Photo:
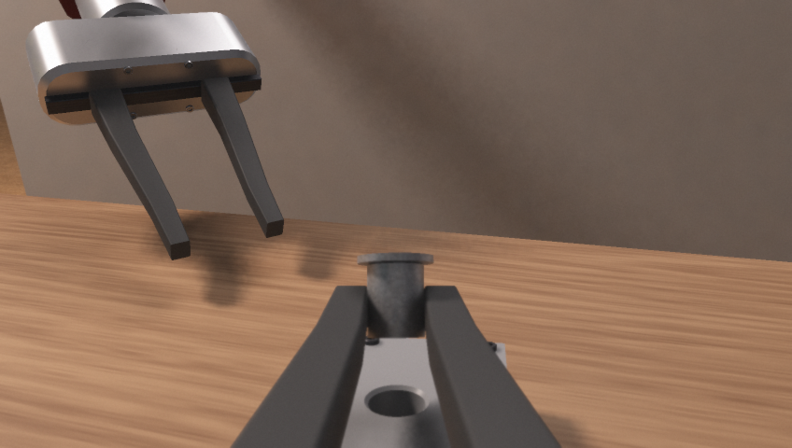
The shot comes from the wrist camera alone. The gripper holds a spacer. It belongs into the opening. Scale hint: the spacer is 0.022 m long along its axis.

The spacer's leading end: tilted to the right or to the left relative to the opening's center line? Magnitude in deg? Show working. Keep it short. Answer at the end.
Leading end at (396, 337)
20 mm back along its center line: (395, 263)
If it were straight, that would be at (396, 266)
The difference has a component of 0.9 px to the left
At about 3.69 px/mm, that's 0.9 / 3.69 = 0.2 mm
Its rear end leans asin(0.2 / 20) = 1° that way, so its leading end points to the right
Final answer: right, 1°
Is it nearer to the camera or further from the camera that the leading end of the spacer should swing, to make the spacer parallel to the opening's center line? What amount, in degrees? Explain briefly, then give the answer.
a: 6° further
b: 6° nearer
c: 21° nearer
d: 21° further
If it were straight, the spacer would be seen about 67° from end-on
It's seen about 88° from end-on
Its rear end leans 88 - 67 = 21° further from the camera, so its leading end points nearer to the camera
Final answer: d
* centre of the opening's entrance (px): (396, 400)
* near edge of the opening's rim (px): (396, 415)
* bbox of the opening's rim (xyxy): [368, 386, 425, 415]
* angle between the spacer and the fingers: 111°
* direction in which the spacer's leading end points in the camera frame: [0.01, 0.99, -0.15]
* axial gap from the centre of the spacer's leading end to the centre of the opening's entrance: 18.6 mm
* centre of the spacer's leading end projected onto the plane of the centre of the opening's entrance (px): (396, 399)
